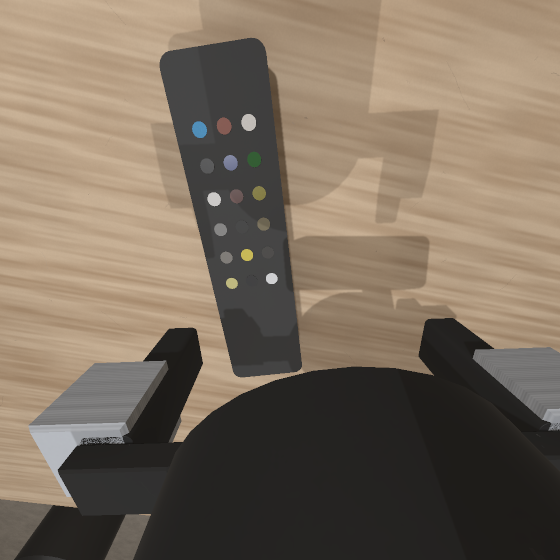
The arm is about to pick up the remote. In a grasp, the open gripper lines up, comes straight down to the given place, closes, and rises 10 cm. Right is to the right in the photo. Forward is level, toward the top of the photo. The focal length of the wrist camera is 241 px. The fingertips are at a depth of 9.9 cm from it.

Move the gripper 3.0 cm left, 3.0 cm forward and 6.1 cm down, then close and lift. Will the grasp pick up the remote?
Yes

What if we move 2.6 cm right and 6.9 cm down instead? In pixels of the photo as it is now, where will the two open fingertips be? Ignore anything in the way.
[269, 285] and [404, 280]

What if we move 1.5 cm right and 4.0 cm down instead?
[248, 303] and [409, 297]

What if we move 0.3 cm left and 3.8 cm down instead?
[216, 305] and [378, 299]

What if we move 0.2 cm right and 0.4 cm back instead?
[204, 355] and [422, 348]
